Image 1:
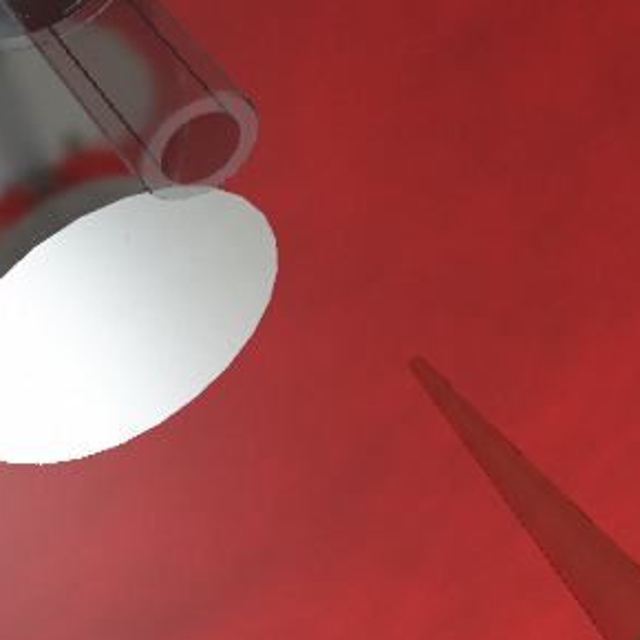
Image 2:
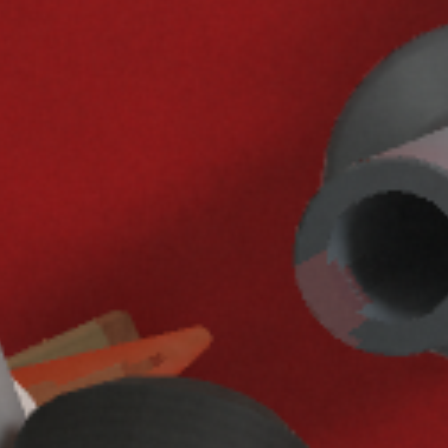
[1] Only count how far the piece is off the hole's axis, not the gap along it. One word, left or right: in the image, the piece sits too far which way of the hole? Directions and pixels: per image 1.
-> right
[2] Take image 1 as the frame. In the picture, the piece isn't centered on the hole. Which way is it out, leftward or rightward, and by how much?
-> Rightward, 2.6 mm
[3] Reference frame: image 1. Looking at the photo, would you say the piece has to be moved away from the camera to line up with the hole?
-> Yes
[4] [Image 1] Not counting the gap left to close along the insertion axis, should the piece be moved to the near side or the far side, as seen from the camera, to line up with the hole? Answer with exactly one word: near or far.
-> far
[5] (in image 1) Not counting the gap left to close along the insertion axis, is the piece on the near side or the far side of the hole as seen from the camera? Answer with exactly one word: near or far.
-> near
